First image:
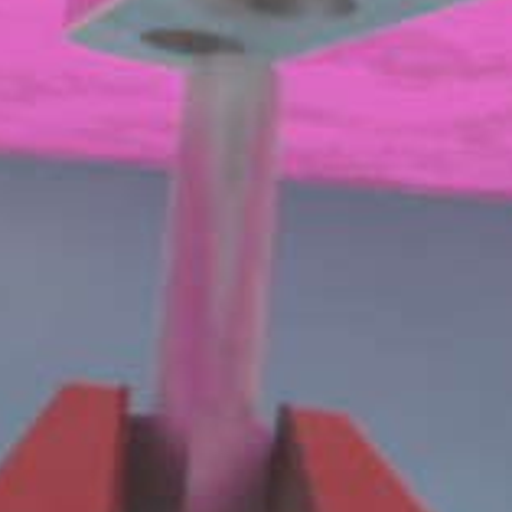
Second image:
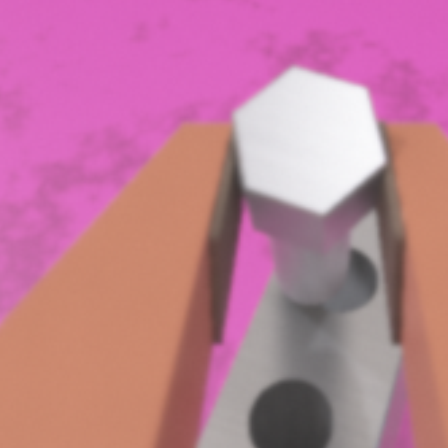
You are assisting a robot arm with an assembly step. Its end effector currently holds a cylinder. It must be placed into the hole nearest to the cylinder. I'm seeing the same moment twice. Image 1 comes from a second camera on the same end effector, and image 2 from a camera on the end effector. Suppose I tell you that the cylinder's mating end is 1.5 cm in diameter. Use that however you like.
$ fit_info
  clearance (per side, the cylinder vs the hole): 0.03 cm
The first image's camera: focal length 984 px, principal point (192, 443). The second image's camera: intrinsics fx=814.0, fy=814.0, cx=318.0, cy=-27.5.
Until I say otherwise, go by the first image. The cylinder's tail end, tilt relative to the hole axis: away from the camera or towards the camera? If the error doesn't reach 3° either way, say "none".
Towards

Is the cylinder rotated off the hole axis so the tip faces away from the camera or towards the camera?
Away

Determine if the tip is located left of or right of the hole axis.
Right

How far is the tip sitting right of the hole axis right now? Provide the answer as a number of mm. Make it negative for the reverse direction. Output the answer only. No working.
6.4

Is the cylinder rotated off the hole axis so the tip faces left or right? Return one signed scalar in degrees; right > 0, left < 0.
-1

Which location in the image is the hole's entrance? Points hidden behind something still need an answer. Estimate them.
(192, 44)

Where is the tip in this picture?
(232, 82)

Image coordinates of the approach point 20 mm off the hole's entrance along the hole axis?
(176, 185)

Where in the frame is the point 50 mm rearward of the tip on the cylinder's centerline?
(202, 415)

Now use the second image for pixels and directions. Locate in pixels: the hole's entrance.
(341, 277)

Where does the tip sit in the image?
(311, 266)

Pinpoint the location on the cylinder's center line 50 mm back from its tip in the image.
(309, 187)

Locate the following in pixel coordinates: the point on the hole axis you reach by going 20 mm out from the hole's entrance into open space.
(343, 218)

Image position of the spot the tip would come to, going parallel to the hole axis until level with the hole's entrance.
(311, 279)

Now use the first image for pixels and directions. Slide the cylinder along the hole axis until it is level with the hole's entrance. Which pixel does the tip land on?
(236, 49)
